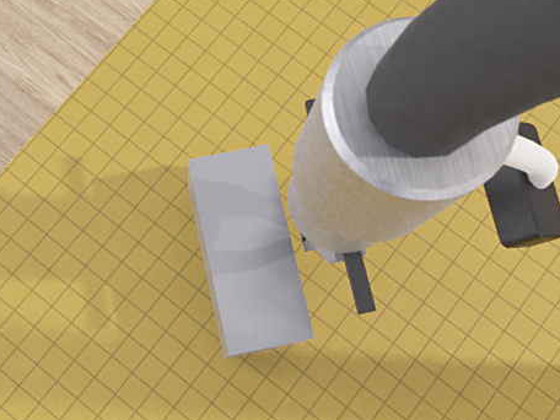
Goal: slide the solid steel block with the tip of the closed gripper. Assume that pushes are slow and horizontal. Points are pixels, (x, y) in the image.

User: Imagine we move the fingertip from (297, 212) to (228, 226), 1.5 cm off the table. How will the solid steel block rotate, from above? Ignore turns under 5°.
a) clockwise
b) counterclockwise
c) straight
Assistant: b

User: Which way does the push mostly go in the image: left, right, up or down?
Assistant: left
